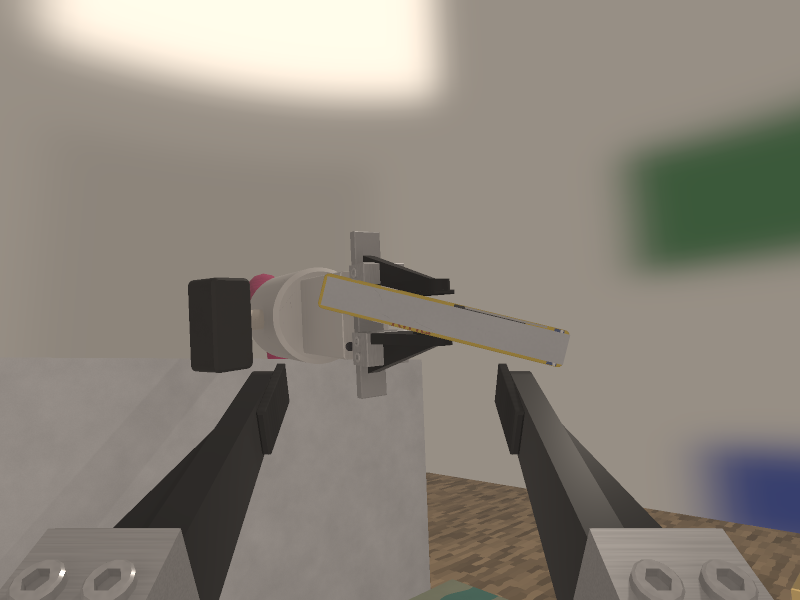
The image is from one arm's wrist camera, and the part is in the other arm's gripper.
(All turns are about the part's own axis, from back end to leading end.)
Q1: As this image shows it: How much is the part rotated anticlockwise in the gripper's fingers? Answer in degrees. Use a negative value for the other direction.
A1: -16.4
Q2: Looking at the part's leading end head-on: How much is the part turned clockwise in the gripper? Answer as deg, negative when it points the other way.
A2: 16.4
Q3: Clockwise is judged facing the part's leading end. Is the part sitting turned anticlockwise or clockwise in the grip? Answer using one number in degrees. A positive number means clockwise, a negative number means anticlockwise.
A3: 16.4
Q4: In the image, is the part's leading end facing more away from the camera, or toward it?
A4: toward
